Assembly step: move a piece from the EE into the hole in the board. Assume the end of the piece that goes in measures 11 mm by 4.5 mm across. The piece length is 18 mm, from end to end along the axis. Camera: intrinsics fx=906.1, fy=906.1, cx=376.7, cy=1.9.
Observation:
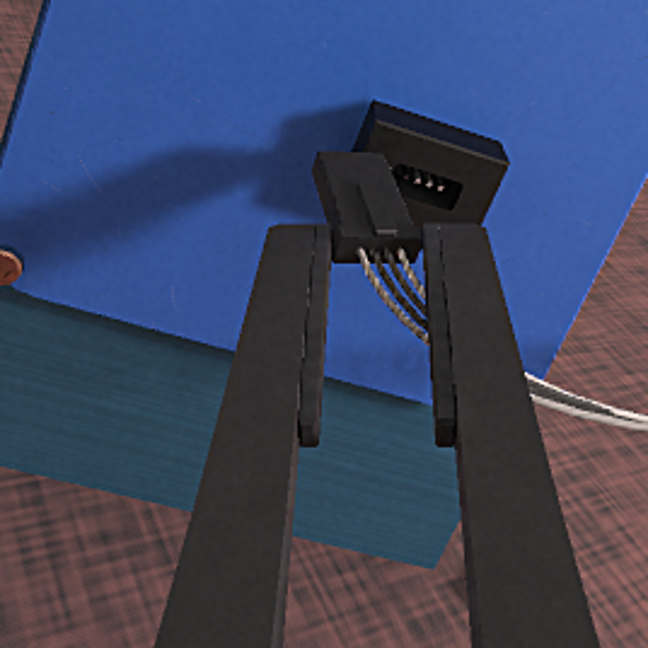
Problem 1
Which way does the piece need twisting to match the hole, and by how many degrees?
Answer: Clockwise, 7°
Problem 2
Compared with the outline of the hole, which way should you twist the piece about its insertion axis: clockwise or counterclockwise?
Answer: Twist it clockwise.
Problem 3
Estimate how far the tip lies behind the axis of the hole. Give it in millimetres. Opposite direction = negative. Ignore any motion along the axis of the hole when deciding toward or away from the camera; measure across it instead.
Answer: -7.7
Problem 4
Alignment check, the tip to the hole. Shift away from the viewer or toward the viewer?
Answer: Away
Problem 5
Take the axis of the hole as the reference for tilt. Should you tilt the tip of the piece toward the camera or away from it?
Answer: away
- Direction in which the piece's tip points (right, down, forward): [-0.27, -0.53, 0.80]
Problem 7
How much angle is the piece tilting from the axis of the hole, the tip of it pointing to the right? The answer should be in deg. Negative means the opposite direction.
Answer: -9
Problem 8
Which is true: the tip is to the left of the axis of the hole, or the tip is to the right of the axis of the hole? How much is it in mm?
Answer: Left, 11.3 mm
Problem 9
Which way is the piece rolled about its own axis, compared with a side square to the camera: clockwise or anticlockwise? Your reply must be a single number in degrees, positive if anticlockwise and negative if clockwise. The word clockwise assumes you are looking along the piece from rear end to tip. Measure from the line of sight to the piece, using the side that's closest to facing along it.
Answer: -31
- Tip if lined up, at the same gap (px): (426, 193)
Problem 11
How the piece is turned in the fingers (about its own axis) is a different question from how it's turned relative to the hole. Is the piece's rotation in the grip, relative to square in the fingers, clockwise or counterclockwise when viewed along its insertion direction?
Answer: Clockwise
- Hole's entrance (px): (424, 187)
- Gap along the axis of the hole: 1.9 mm
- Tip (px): (347, 161)
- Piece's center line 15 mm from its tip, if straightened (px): (351, 211)
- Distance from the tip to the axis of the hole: 13.7 mm
